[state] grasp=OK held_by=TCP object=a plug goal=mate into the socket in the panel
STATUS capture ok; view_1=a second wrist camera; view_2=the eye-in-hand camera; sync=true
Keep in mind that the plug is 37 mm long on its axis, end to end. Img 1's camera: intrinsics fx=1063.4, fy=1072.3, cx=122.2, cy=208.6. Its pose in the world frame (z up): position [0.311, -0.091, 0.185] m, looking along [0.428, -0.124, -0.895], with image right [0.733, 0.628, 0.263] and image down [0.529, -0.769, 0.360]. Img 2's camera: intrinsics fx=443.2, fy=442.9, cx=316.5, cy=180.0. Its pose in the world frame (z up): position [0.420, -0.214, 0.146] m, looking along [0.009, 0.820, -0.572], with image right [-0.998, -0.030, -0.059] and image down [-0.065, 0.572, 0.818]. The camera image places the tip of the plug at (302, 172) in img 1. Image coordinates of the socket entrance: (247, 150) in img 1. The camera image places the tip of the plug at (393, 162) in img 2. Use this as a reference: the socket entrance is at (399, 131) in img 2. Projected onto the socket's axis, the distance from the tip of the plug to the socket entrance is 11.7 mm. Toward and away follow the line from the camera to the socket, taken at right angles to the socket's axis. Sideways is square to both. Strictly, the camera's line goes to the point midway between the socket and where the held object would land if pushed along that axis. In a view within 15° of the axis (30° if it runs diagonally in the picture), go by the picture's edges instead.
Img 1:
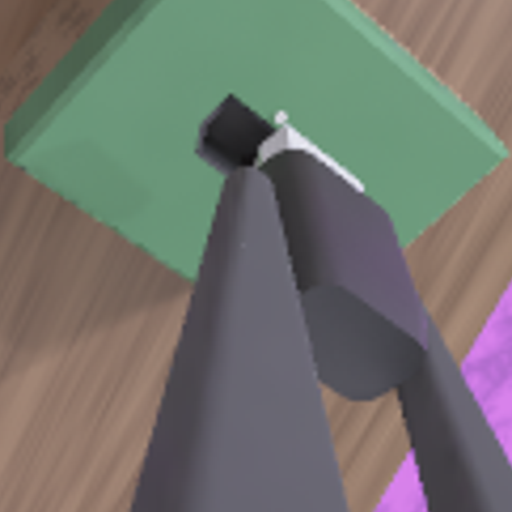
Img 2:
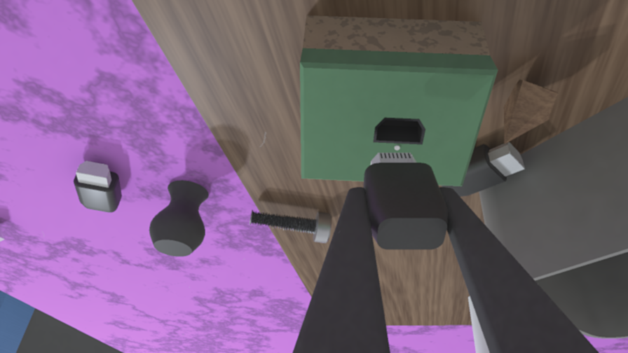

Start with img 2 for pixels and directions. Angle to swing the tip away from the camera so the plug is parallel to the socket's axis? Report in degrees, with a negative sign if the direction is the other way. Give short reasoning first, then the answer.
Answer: If it were straight, the plug would be seen about 39° from end-on
It's seen about 34° from end-on
Its back end leans 39 - 34 = 5° nearer to the camera, so its tip points further from the camera
So: -5
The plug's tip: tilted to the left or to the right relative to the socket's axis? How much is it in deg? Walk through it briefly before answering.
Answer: Tip at (393, 162)
30 mm back along its center line: (407, 217)
If it were straight, that would be at (400, 224)
The difference has a component of 7.8 px to the right
At about 3.39 px/mm, that's 7.8 / 3.39 = 2.3 mm
Its back end leans asin(2.3 / 30) = 4° that way, so its tip points to the left
So: 4° left
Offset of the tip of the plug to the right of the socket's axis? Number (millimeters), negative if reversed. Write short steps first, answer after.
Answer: Tip at (393, 162), socket at (399, 131)
Gap along the axis ≈ 11.7 mm
Pushed straight in, it lands at (390, 143)
Its miss has a component of 10.5 px to the left
Scale that way ≈ 2.76 px/mm
Offset = 10.5 / 2.76 = 3.8 mm
So: -3.8
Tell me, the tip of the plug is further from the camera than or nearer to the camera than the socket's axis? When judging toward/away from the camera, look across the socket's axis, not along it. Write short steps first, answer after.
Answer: Img 2: tip at (393, 162), socket at (399, 131)
Img 1: tip at (302, 172), socket at (247, 150)
Let g be the gap along the axis, d the offset away from img 2's camera, and s the offset to the right in img 2
s ≈ -3.8 mm
In img 2 it looks 10.7 mm out along the axis: 0.57 g + 0.82 d + 0.02 s = 10.7
In img 1 it looks 6.0 mm out along the axis: 0.54 g - 0.54 d - 0.65 s = 6.0
Solving: g = 11.6 mm, d = 5.1 mm
So: Further
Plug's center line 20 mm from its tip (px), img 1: (323, 255)
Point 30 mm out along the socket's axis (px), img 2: (407, 185)
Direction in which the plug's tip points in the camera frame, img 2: [0.00, -0.58, 0.82]
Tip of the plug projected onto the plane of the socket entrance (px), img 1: (283, 133)
